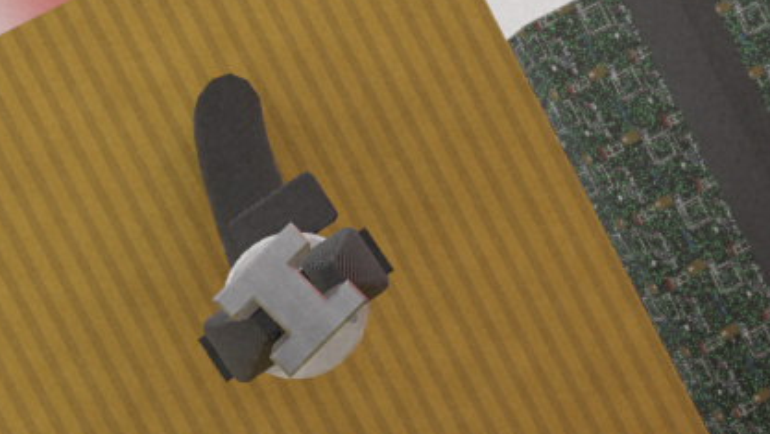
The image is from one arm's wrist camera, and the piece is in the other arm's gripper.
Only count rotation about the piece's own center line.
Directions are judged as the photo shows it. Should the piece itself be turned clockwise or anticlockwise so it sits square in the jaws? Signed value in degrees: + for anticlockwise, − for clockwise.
-11
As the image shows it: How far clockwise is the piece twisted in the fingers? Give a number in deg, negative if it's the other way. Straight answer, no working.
-11
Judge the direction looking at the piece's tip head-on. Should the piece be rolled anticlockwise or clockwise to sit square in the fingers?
clockwise
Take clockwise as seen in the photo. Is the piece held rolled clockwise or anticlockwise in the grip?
anticlockwise
